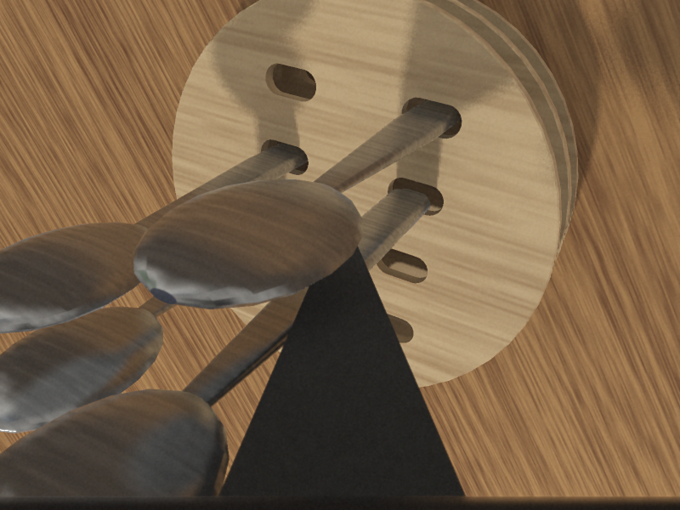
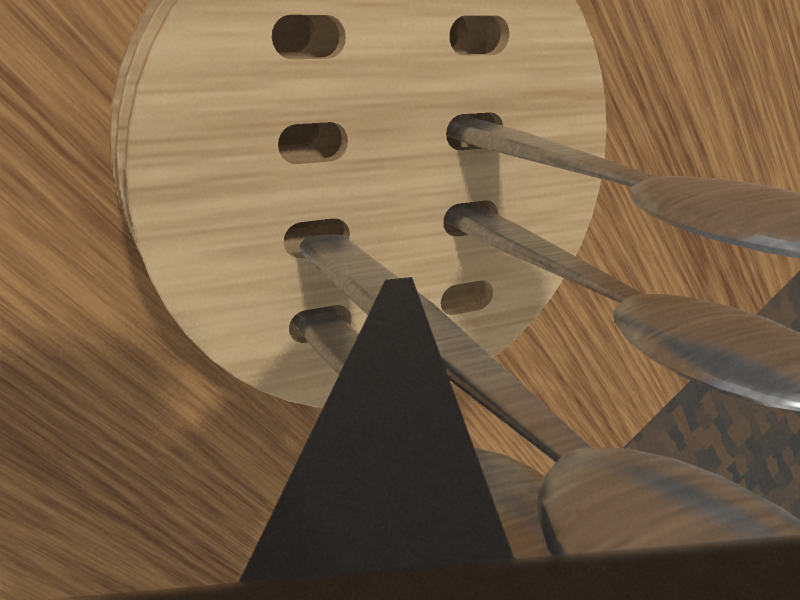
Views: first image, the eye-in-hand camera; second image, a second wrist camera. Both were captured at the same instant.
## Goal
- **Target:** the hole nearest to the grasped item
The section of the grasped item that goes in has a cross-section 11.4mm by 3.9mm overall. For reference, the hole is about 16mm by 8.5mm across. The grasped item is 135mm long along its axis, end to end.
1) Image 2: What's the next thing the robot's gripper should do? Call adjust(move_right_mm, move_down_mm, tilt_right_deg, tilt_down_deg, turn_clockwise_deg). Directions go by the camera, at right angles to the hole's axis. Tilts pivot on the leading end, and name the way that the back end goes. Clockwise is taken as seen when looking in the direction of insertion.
adjust(0.0, -0.4, 0, 0, 0)
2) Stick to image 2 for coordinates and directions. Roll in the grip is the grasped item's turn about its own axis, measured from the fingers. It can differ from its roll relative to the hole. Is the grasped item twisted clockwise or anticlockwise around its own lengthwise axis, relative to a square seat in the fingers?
Clockwise
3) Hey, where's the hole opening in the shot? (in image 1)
[415, 196]
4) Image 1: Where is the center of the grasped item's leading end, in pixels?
[415, 195]
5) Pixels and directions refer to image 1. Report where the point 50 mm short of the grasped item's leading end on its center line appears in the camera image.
[332, 272]
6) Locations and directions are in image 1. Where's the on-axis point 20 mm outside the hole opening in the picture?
[387, 222]
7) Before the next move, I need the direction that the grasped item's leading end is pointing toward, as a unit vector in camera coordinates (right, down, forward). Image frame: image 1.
[0.43, -0.40, 0.81]
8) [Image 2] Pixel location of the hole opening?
[317, 238]
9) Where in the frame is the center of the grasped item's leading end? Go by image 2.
[317, 240]
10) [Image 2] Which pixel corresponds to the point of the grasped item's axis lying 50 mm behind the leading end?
[414, 321]
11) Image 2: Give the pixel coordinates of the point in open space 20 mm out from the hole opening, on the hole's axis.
[349, 264]
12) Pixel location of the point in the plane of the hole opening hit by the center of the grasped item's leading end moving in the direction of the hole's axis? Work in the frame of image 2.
[317, 240]
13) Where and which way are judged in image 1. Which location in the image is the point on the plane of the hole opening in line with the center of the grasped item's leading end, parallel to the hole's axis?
[415, 195]
